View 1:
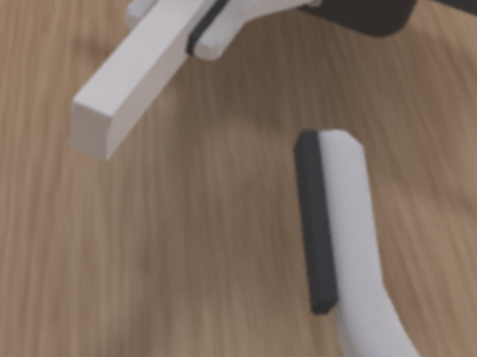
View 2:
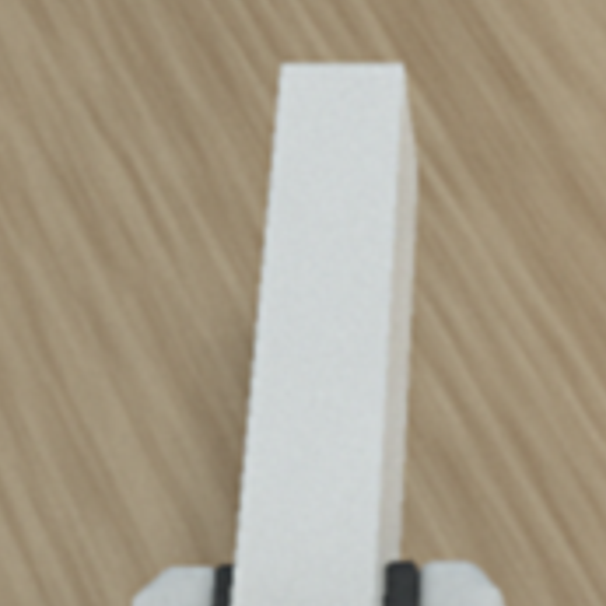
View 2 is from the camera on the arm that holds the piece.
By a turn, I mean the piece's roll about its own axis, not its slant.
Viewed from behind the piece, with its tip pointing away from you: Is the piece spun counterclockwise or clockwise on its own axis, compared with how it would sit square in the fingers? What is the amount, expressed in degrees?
clockwise, 2°
